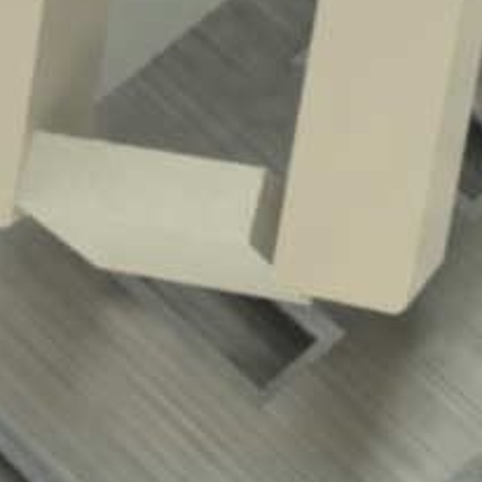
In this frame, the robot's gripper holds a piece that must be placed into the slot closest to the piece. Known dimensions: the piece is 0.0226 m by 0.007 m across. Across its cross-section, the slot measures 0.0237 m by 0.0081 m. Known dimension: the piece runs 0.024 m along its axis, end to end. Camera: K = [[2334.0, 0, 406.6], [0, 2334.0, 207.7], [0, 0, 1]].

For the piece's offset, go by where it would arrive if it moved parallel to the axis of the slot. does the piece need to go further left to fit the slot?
yes
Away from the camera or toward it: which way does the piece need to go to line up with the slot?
toward
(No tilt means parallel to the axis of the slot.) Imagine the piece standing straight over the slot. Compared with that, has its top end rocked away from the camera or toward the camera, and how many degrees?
Toward the camera, 11 degrees.
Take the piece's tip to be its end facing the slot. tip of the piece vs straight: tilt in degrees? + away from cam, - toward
+11°
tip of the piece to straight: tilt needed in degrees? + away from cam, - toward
-11°
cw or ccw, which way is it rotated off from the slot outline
ccw
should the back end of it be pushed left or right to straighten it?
right
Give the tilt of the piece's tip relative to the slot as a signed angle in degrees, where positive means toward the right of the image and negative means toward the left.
+13°
